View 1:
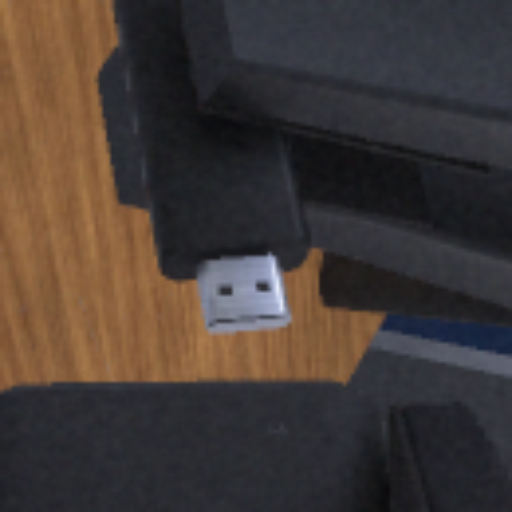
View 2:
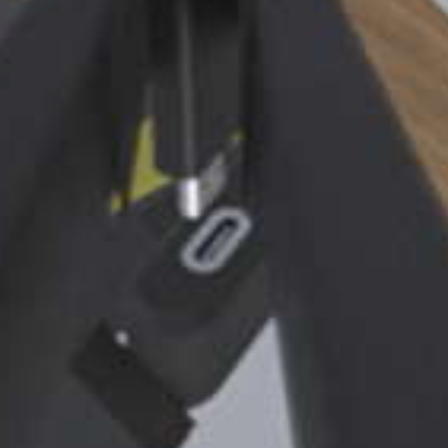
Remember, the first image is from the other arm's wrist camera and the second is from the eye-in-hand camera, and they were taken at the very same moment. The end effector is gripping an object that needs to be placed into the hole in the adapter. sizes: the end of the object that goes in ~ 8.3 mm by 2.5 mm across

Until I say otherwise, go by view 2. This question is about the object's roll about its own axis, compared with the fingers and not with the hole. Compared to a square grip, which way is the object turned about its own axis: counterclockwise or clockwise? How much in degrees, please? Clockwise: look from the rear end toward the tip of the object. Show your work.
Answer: Across its tip, its midline runs from [192, 196] to [212, 201]
Square in the fingers, that would run from [191, 198] to [213, 198]
So it's rolled about 24° clockwise
Answer: Clockwise, 24 deg

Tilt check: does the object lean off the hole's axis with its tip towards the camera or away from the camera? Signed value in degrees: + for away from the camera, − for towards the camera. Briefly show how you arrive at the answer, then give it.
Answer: Tip at [202, 198]
20 mm back along its center line: [197, 47]
If it were straight, that would be at [197, 66]
The difference has a component of 21.5 px away from the camera
At about 5.72 px/mm, that's 21.5 / 5.72 = 3.8 mm
Its rear end leans asin(3.8 / 20) = 11° that way, so its tip points towards the camera
Answer: -11

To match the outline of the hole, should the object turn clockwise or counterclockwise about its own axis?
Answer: Clockwise

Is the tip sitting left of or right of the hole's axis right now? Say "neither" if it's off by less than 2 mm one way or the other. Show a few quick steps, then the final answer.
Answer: Tip at [202, 198], hole at [216, 239]
Gap along the axis ≈ 9.1 mm
Pushed straight in, it lands at [204, 252]
Its miss has a component of 12.5 px left
Scale that way ≈ 8.2 px/mm
Offset = 12.5 / 8.2 = 1.5 mm
Answer: neither

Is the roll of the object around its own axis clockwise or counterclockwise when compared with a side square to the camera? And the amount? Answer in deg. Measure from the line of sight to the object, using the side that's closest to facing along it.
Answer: Clockwise, 27 deg

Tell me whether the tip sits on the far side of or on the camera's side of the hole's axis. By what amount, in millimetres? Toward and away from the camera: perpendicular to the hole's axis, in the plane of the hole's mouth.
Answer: Camera's side, 1.9 mm

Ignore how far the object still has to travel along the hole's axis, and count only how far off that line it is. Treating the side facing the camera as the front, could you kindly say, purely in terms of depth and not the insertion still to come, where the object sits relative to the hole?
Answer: In front of it
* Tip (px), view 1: [249, 325]
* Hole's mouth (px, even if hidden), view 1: [223, 409]
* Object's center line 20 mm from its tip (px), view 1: [214, 149]
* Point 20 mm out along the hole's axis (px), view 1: [222, 234]
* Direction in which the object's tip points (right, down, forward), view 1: [0.19, 0.92, -0.34]
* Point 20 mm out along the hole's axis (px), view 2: [213, 117]
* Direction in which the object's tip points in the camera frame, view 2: [-0.01, 0.90, 0.43]
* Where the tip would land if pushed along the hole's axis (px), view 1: [250, 408]
